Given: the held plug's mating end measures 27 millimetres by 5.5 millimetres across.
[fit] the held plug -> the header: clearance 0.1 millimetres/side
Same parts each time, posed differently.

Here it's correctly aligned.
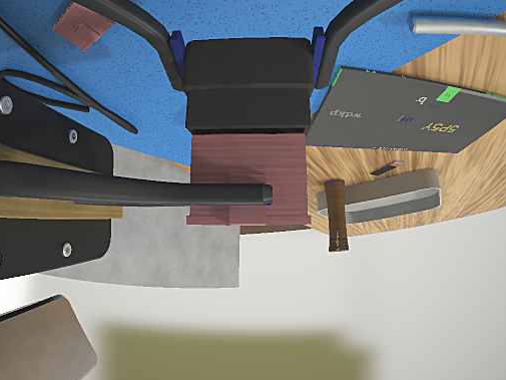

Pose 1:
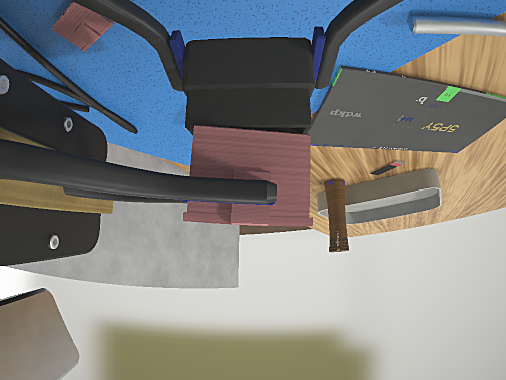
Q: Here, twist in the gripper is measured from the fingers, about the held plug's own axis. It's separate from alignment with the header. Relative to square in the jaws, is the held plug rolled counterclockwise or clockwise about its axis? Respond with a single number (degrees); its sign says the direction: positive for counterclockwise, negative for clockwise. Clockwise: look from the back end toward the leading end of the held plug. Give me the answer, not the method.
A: -7.6
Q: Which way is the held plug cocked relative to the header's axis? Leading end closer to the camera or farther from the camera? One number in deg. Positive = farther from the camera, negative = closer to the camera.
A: 1.3

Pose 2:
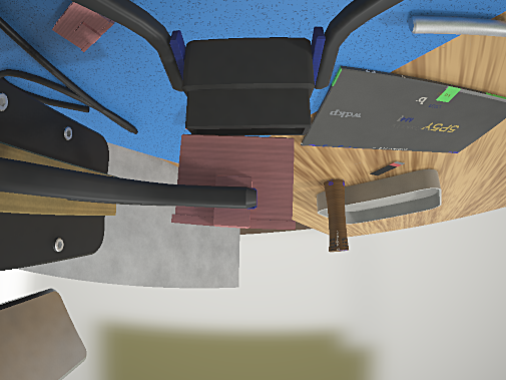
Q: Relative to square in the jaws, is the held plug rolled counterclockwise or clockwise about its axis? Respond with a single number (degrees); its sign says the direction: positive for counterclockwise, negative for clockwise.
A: 0.0
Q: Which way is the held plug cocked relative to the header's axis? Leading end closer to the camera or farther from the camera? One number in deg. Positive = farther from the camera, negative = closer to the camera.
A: -0.1

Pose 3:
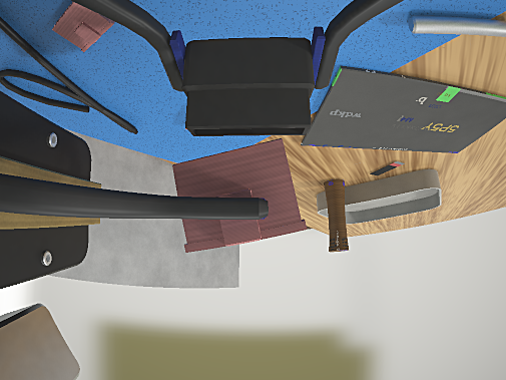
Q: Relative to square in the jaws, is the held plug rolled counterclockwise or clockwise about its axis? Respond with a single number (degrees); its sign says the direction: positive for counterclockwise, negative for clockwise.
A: 12.9

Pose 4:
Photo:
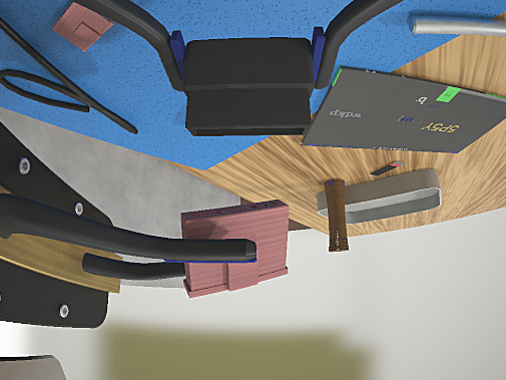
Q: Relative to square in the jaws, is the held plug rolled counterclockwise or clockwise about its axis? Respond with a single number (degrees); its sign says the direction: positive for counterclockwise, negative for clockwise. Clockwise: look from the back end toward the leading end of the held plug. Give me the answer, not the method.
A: -29.7
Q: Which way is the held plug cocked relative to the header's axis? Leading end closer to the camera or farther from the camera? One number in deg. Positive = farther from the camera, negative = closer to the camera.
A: -21.0

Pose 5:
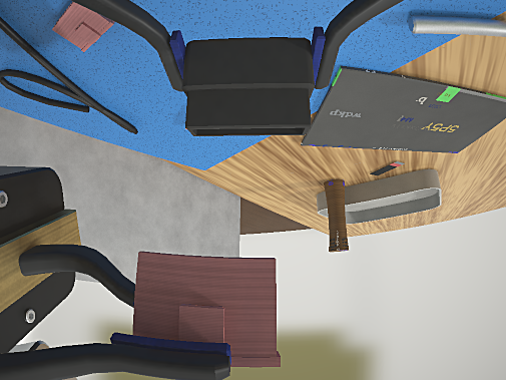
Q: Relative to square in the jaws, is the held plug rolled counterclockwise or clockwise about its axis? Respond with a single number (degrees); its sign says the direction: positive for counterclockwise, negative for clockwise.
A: 0.6
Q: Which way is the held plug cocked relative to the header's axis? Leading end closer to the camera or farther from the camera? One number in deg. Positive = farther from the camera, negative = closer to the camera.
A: 16.7

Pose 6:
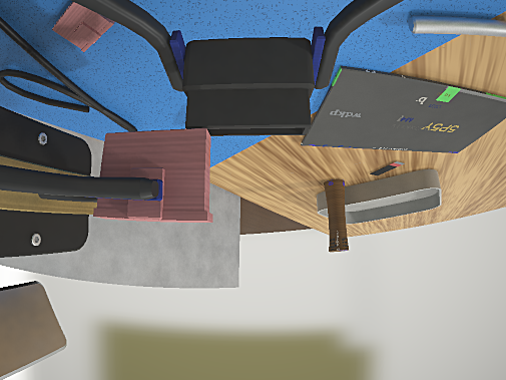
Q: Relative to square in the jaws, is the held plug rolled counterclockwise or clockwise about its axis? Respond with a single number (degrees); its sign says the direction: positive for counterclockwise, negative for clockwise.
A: -6.4
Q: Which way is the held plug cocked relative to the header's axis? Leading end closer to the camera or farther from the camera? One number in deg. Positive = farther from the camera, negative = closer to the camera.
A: 6.7
